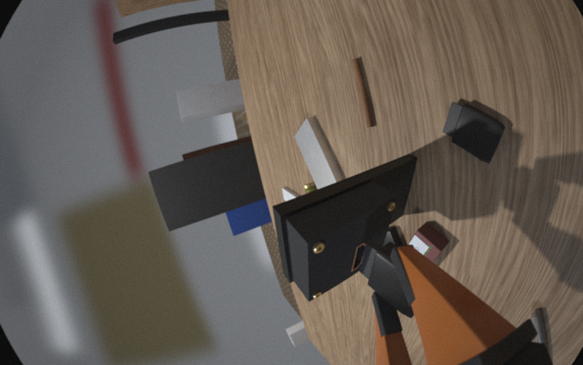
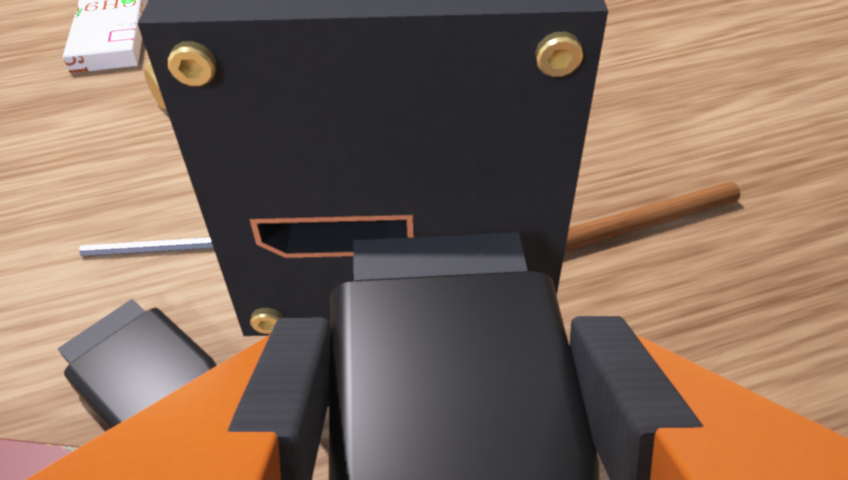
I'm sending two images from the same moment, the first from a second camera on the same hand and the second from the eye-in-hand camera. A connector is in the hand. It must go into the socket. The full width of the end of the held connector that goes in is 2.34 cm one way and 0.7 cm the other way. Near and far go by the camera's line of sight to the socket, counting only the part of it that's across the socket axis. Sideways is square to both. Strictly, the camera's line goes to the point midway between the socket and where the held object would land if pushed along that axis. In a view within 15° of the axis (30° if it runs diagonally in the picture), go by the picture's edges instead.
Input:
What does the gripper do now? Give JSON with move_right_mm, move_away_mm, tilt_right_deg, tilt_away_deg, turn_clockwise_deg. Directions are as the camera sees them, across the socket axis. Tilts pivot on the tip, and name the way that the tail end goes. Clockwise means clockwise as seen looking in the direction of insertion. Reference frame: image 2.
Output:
{"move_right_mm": -15.5, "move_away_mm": 7.8, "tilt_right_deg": -4, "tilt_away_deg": -1, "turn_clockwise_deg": -2}
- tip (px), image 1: (366, 255)
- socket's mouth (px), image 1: (359, 257)
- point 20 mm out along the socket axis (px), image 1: (380, 276)
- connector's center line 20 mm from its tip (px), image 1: (393, 276)
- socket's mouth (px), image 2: (334, 237)
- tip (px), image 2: (435, 251)
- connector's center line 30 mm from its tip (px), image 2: (458, 443)
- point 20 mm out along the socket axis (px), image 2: (324, 339)
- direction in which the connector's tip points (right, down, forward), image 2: [-0.08, -0.73, 0.68]
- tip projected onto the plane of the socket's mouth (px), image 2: (433, 205)
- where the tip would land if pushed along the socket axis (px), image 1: (355, 245)
